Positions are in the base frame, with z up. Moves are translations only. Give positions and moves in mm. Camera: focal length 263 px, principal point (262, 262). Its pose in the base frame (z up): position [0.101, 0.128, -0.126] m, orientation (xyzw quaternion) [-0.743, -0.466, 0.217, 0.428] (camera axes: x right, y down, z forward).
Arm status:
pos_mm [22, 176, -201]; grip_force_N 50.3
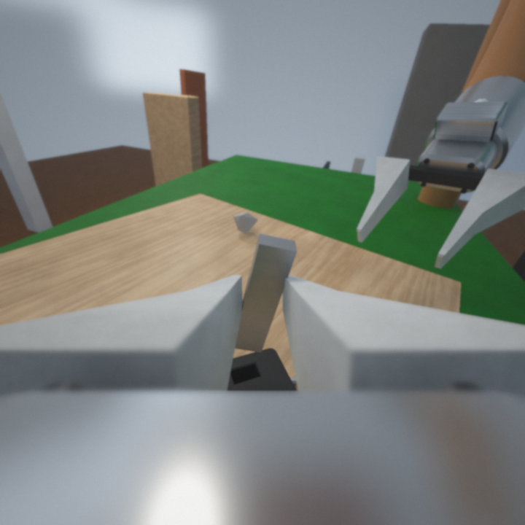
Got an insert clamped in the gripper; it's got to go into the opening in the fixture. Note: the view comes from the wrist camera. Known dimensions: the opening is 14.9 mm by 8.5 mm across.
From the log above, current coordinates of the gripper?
[22, 176, -201]

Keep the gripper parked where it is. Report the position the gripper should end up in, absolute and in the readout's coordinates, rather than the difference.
[22, 176, -201]
